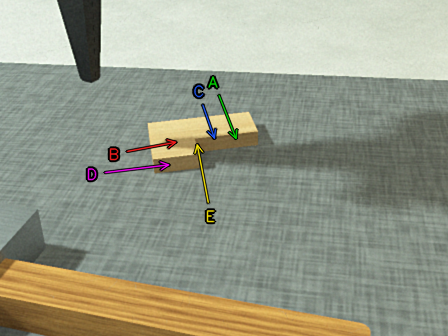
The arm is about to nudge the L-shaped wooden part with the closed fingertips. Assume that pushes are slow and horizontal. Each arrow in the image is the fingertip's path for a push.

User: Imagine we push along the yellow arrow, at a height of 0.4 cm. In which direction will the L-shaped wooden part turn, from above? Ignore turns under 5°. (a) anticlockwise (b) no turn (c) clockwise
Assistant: b
